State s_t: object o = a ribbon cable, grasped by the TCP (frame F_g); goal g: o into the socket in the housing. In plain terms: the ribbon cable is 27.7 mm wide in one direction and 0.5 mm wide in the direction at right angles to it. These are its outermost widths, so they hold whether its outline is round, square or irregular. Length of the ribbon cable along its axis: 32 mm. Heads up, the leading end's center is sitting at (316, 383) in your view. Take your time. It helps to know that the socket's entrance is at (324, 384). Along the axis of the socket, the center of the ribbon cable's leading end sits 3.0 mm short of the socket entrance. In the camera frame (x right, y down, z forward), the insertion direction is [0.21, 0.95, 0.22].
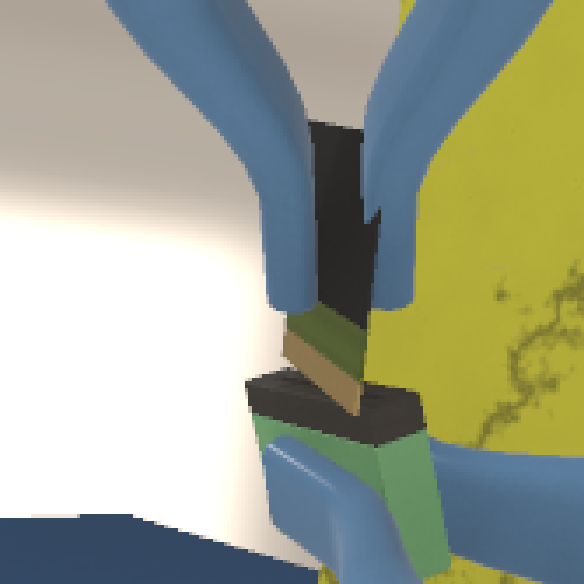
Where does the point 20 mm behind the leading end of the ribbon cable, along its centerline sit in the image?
(334, 223)
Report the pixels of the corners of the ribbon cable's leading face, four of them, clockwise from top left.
(283, 356), (287, 356), (356, 414), (352, 414)
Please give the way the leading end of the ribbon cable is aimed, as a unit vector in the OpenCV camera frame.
[-0.10, 0.96, 0.26]
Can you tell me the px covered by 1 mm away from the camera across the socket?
1.6
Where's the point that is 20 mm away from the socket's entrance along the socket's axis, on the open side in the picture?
(293, 239)
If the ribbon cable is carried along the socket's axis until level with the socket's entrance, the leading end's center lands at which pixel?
(321, 406)
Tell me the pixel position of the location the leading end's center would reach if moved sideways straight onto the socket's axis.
(319, 363)
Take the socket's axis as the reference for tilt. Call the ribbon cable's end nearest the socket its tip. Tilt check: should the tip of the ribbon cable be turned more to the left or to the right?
right
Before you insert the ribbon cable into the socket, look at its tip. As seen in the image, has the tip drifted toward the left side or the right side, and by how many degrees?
The left side, 18 degrees
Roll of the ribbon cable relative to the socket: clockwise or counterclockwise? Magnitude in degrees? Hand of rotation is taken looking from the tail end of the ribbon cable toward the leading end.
Clockwise, 11°
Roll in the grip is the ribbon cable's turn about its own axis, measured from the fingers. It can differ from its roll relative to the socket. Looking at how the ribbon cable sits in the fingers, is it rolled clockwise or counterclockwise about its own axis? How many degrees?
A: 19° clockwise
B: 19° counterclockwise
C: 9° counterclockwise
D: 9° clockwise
B
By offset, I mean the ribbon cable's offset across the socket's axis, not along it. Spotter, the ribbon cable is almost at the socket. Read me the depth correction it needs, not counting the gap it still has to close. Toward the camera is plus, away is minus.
-11.4 mm
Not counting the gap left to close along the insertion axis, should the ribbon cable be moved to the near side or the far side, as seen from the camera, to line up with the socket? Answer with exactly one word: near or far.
far
